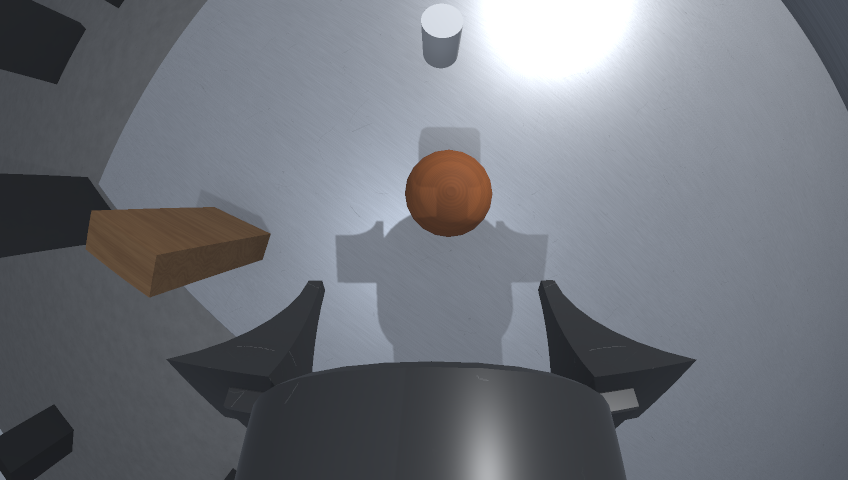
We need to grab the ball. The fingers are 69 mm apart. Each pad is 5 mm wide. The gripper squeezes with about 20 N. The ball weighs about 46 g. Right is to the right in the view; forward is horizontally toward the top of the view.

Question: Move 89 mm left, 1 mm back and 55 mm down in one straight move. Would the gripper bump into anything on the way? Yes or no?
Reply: Yes

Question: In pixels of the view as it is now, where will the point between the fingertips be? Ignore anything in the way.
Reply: (254, 259)

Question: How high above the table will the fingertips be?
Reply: 80 mm

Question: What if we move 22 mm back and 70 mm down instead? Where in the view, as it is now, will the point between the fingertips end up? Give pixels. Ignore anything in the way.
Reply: (431, 297)

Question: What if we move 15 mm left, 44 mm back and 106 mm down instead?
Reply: (407, 316)

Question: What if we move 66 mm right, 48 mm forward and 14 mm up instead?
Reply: (646, 134)
